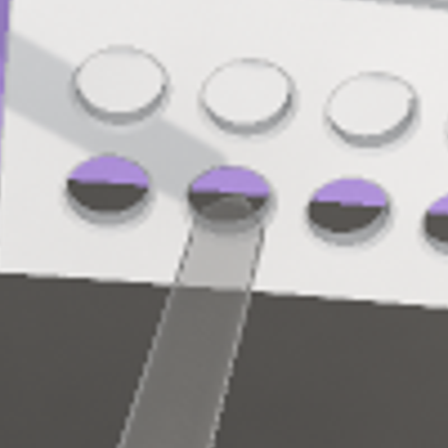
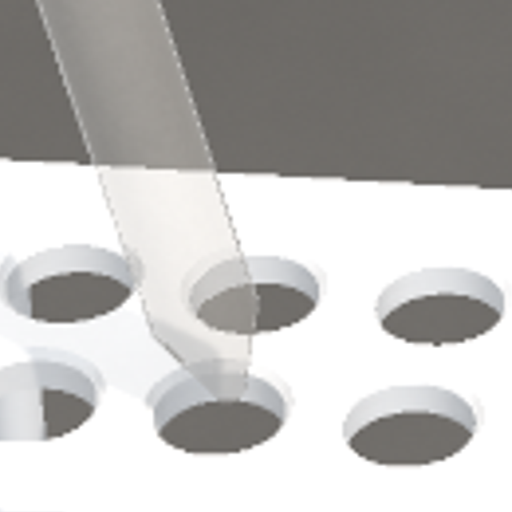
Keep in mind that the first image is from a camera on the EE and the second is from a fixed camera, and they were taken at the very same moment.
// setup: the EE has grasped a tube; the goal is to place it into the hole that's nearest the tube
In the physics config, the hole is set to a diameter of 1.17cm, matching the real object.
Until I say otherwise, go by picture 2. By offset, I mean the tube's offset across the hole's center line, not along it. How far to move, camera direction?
0.9 mm toward the camera.
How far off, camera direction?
0.9 mm too far from the camera.
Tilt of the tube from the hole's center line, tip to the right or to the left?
Right
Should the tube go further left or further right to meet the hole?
left
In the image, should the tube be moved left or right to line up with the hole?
Left
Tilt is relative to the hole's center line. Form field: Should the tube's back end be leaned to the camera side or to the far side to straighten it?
The back end should be leaned 6° to the camera side.
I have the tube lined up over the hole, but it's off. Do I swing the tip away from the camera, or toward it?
Away from the camera.
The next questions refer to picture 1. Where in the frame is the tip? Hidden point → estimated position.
(237, 201)
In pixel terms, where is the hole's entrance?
(229, 205)
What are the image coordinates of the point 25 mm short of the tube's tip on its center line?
(208, 300)
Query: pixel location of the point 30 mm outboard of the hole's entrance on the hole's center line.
(243, 345)
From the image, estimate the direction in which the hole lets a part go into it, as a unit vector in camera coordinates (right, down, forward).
[-0.05, -0.72, 0.69]
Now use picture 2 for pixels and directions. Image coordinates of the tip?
(231, 395)
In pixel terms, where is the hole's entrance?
(218, 406)
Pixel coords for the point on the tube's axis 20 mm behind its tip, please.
(168, 209)
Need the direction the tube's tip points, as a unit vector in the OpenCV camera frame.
[0.21, 0.82, 0.53]
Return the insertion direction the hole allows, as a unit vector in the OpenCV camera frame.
[0.00, 0.79, 0.61]
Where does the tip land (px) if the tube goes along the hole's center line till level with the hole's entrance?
(231, 399)
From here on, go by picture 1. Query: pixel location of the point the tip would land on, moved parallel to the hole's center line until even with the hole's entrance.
(237, 199)
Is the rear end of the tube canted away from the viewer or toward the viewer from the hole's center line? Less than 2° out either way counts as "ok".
Toward
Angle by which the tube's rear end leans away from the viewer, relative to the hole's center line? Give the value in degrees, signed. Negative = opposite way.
-6
